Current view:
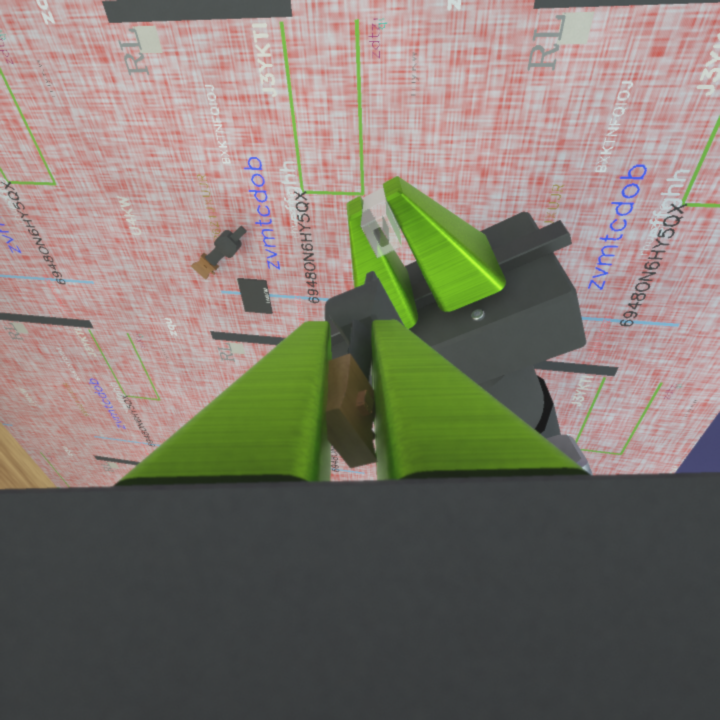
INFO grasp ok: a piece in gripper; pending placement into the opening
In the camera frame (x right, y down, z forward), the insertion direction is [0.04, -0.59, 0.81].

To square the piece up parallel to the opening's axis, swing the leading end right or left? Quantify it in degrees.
left, 4.1°
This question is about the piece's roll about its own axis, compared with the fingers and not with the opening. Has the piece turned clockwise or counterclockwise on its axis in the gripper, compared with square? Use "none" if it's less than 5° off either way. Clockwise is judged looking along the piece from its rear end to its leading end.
counterclockwise
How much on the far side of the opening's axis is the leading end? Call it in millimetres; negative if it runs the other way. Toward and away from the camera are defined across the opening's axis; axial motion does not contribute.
4
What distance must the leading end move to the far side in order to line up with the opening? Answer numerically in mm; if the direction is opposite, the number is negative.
-4
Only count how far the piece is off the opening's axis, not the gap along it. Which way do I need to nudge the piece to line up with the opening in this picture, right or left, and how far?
Right, 2 mm
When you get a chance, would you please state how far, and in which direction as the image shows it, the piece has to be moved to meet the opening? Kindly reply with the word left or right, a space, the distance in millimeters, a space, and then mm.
right 2 mm
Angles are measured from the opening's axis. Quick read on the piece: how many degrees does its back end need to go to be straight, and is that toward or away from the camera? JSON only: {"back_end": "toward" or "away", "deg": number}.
{"back_end": "toward", "deg": 3.6}
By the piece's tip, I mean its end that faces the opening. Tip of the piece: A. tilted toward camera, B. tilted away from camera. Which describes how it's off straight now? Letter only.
A
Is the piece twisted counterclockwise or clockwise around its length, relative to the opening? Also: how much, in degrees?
counterclockwise, 0.2°
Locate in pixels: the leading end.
[374, 279]
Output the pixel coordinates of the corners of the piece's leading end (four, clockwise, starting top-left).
[365, 273], [373, 269], [382, 286], [374, 289]
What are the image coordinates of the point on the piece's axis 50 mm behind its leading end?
[350, 406]
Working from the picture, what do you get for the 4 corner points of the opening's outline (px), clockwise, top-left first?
[372, 230], [381, 225], [390, 243], [381, 248]
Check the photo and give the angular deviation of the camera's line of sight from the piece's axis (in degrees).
29.4°
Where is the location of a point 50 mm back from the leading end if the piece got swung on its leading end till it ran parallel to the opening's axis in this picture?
[369, 395]
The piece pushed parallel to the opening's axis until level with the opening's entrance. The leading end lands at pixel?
[375, 248]
